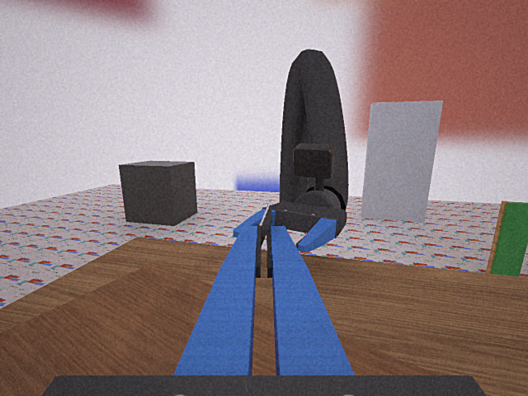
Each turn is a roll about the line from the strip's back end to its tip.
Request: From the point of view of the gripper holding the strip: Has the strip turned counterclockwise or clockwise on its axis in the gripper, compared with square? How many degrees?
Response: Clockwise, 21.4°

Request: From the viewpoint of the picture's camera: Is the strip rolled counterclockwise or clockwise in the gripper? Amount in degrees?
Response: Clockwise, 21.4°

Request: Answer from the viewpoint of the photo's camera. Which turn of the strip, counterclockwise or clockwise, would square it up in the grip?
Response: Counterclockwise
